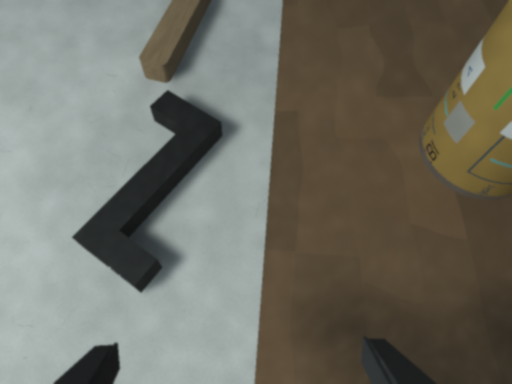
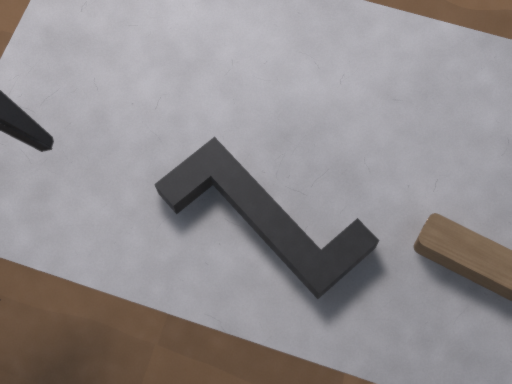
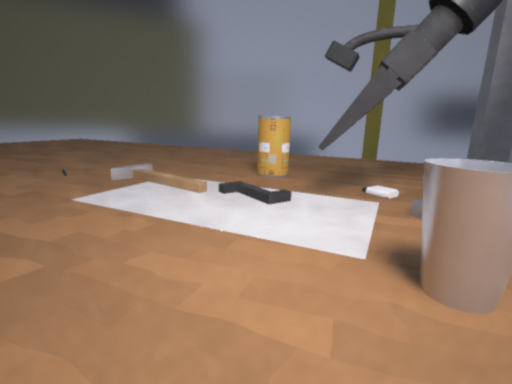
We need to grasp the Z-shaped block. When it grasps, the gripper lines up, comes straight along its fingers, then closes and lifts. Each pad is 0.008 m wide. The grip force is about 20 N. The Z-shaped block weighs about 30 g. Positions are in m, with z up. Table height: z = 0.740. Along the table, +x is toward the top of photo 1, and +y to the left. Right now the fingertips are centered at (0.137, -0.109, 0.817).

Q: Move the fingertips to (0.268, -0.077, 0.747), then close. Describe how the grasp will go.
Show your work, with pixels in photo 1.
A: Open fingertips: (137, 124) and (249, 124)
Their height above the table: 0.007 m
Way in: clear.
The fingers overlap it by 0.013 m from their tips.
Width at the pads: 0.034 m
Once gripped, the pads press on it about 25° from head-on.
Weight: about 30 g
Center of mass: (155, 180)
The pads can hold that.
Answer: It's held firmly, and lifts cleanly.

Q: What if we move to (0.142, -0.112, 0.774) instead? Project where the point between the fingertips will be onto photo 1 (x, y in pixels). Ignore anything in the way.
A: (251, 347)

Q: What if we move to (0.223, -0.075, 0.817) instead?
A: (156, 106)
